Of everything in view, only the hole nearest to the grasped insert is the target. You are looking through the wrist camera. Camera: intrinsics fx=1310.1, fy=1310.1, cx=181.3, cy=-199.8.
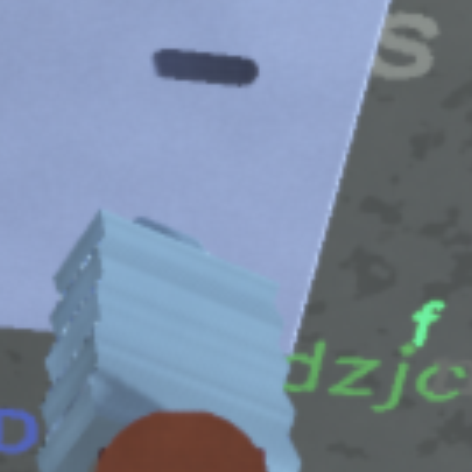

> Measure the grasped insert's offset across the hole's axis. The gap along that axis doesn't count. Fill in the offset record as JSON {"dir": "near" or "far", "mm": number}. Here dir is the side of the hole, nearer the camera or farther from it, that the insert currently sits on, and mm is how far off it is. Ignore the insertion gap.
{"dir": "far", "mm": 5.7}

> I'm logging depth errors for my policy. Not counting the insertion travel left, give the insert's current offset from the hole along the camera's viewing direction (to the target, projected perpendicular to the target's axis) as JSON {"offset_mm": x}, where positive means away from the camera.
{"offset_mm": 5.7}

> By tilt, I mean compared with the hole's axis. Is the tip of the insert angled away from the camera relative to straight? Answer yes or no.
yes

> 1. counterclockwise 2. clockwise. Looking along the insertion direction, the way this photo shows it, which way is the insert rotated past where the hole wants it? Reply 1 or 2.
2

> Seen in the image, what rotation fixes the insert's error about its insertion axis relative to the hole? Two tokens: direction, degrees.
anticlockwise 21

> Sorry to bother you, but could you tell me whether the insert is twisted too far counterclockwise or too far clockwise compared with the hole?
Clockwise

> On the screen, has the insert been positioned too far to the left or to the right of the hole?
It has been positioned too far to the left.
